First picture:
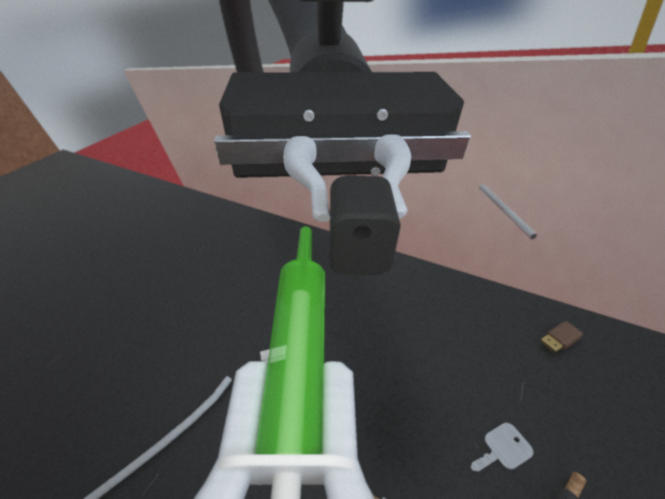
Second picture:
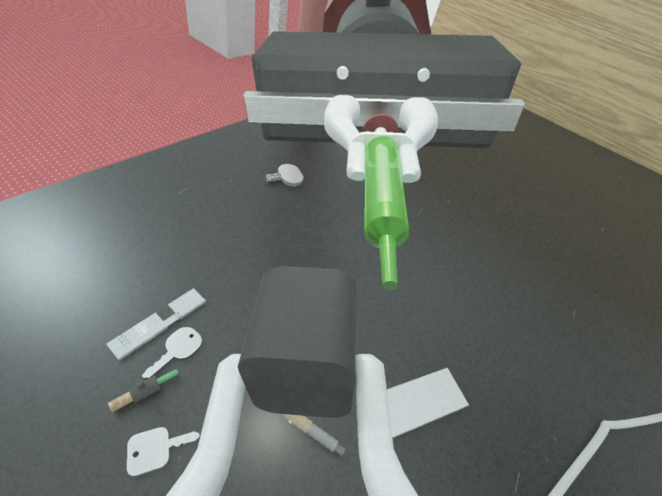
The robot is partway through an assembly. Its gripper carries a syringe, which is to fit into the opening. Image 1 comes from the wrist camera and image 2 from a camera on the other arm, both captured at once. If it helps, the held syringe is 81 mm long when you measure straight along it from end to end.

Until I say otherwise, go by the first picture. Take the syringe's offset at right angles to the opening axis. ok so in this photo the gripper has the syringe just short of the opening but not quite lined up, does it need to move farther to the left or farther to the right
farther to the right
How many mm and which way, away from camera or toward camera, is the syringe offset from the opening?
1.5 mm toward the camera.
